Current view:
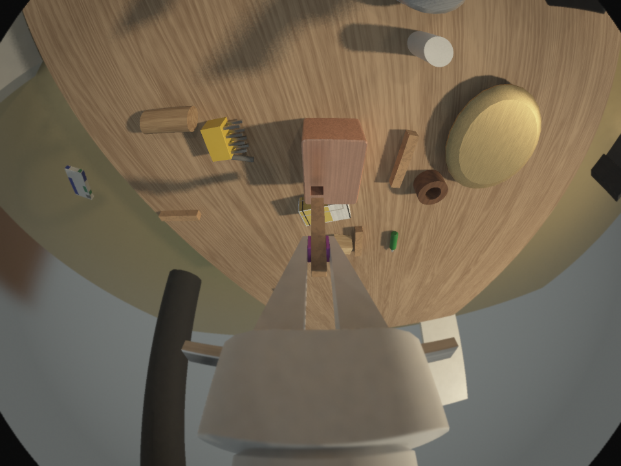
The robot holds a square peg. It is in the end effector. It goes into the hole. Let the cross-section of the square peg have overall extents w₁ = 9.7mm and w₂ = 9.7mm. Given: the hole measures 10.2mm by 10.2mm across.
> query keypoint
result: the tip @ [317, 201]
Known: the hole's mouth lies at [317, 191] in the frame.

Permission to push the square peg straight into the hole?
Yes. It's lined up and straight, so push it straight in.

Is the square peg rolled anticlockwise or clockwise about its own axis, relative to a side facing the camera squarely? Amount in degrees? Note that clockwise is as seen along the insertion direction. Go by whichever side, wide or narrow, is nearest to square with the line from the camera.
Can't tell exactly from this view: probably between 7° clockwise and 21° anticlockwise. A closer look or another angle would help.
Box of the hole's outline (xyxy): [310, 186, 323, 195]
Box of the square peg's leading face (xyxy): [311, 197, 323, 206]
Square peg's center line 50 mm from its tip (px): [318, 257]
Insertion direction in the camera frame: [0.00, -0.80, 0.60]
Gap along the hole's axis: 12.0 mm
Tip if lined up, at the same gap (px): [317, 201]
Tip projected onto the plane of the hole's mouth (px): [317, 191]
